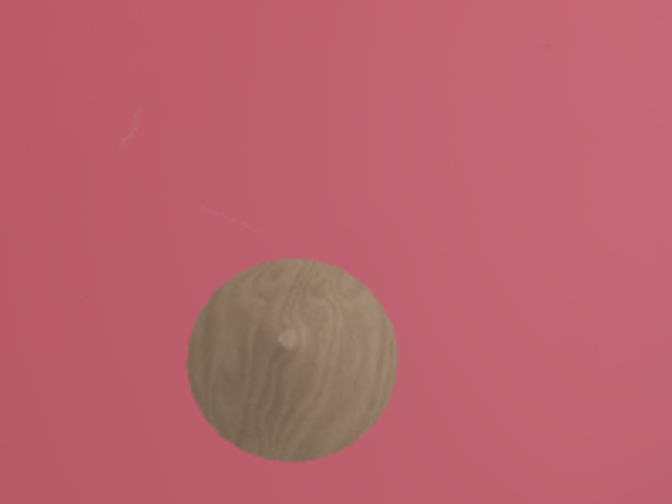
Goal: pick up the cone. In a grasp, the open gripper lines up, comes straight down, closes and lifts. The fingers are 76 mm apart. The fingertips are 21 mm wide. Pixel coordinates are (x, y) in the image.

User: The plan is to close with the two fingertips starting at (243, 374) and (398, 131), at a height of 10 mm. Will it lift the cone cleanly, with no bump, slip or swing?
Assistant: No
